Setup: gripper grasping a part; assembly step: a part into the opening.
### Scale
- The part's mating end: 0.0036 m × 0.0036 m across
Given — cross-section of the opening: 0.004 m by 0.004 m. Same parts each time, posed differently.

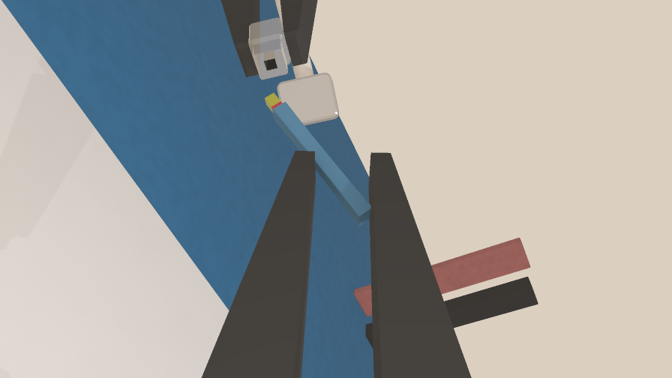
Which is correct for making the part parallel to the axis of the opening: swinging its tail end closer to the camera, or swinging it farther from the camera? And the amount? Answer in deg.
closer, 17 deg
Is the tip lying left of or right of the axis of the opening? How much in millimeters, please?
left, 0.9 mm
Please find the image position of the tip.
(269, 98)
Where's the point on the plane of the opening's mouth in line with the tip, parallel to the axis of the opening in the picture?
(267, 54)
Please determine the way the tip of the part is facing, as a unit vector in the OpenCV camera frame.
[-0.58, -0.72, 0.37]

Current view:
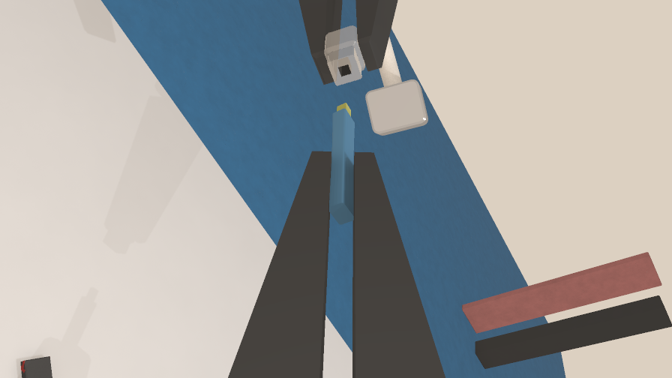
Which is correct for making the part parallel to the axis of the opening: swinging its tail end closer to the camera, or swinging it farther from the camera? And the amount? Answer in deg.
closer, 1 deg
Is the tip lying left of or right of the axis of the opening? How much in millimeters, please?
0.0 mm
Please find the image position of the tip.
(344, 108)
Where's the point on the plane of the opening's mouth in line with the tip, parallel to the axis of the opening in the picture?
(344, 70)
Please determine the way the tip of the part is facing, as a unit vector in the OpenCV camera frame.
[0.02, -0.67, 0.74]
